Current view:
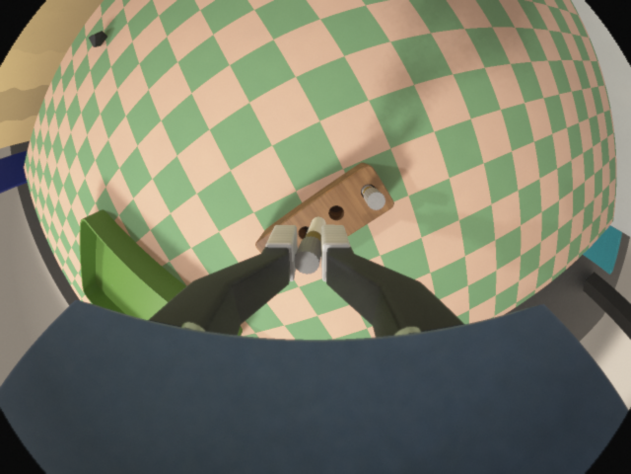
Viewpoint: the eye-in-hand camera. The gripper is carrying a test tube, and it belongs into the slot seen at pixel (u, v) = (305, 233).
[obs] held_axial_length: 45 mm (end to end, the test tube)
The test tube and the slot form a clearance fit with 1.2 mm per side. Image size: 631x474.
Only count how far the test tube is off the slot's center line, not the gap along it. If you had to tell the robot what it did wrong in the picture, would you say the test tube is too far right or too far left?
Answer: I'd say it's too far right.
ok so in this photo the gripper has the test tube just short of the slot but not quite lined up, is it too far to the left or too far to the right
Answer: too far to the right
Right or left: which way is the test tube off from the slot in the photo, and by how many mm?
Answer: Right, 6.7 mm
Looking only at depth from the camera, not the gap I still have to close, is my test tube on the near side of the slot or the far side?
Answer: It's on the near side.
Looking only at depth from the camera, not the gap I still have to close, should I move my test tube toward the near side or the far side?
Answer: Toward the far side.
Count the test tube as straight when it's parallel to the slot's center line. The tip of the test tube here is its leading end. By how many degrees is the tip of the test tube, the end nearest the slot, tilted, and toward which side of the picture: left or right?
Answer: 3.4° to the right
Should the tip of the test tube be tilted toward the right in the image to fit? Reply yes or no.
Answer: no
